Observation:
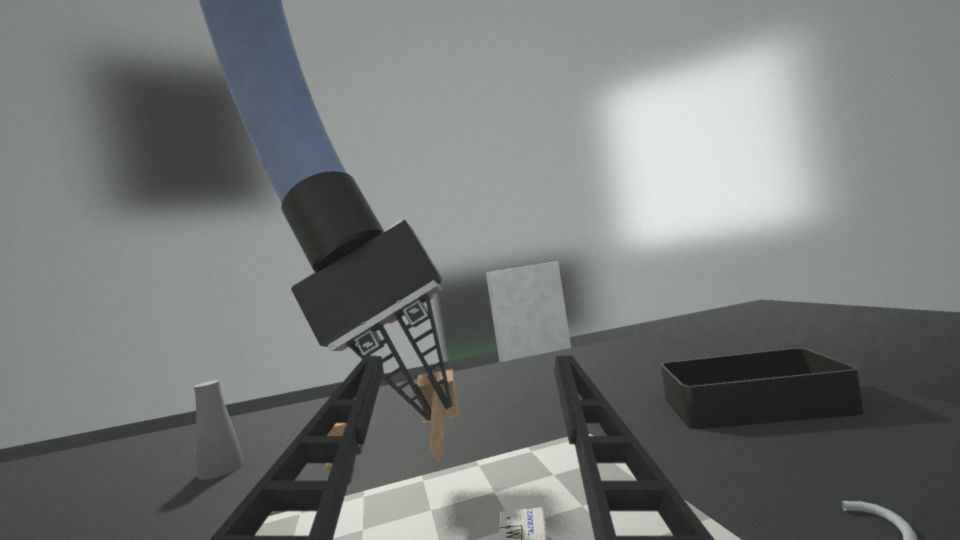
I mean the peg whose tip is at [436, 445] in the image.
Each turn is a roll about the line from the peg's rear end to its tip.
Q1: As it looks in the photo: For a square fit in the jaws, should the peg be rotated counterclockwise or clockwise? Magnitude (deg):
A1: Counterclockwise, 23 deg
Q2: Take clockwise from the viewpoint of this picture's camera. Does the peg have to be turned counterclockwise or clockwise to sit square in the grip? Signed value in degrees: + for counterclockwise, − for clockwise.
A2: 23
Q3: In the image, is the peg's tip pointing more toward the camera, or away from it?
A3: Toward
